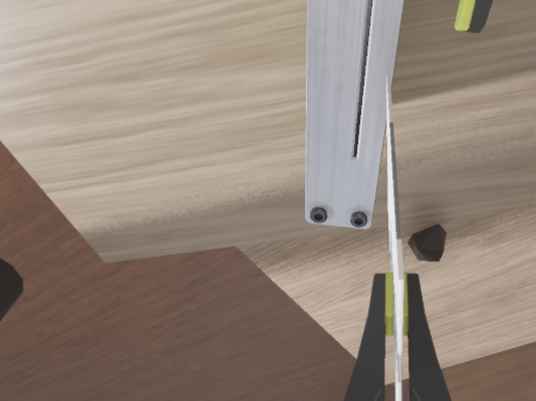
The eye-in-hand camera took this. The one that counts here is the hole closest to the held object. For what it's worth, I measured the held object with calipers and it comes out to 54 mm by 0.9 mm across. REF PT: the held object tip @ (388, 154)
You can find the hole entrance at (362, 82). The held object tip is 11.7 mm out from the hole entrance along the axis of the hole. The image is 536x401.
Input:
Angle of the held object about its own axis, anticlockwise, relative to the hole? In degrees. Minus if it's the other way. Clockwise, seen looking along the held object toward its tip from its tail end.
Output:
9
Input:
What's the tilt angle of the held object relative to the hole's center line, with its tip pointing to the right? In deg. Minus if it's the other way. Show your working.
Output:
Tip at (388, 154)
50 mm back along its center line: (394, 256)
If it were straight, that would be at (388, 261)
The difference has a component of 5.2 px to the right
At about 3.92 px/mm, that's 5.2 / 3.92 = 1.3 mm
Its tail end leans asin(1.3 / 50) = 1° that way, so its tip points to the left
=> -1
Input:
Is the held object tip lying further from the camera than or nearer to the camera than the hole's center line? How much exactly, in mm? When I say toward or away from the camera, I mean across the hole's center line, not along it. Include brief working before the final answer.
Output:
Tip at (388, 154), hole at (362, 82)
Gap along the axis ≈ 11.7 mm
Pushed straight in, it lands at (388, 136)
Its miss has a component of 52.6 px further from the camera
Scale that way ≈ 2.93 px/mm
Offset = 52.6 / 2.93 = 18.0 mm
=> further, 18.0 mm
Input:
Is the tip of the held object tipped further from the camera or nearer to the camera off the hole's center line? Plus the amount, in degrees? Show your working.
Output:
If it were straight, the held object would be seen about 31° from end-on
It's seen about 30° from end-on
Its tail end leans 31 - 30 = 1° nearer to the camera, so its tip points further from the camera
=> further, 1°
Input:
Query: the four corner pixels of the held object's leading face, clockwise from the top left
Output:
(386, 73), (389, 73), (390, 218), (388, 218)
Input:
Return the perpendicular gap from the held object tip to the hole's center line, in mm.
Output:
20.2 mm
